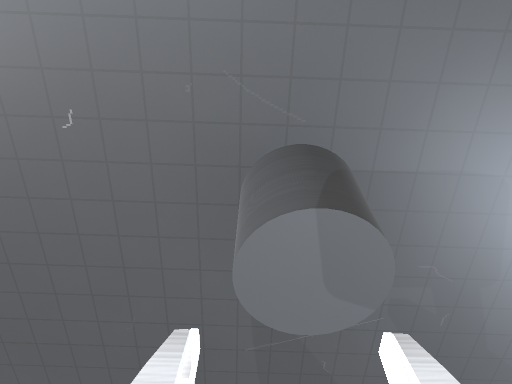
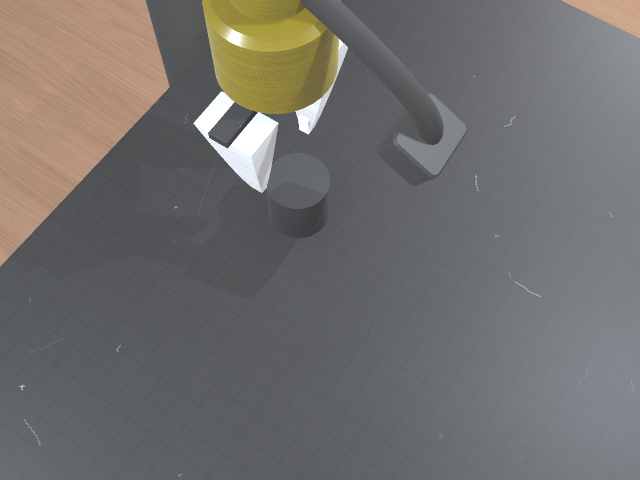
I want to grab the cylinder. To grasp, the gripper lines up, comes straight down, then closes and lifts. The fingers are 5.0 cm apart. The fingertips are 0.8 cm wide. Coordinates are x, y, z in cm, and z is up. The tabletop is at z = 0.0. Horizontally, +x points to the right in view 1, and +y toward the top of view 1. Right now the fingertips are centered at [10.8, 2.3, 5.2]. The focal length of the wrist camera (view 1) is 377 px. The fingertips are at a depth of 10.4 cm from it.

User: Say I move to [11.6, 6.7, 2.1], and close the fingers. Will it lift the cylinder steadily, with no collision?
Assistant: No.

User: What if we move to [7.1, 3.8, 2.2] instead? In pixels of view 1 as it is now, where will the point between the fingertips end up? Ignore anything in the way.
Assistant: [173, 232]

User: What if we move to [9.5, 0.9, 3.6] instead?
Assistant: [246, 328]
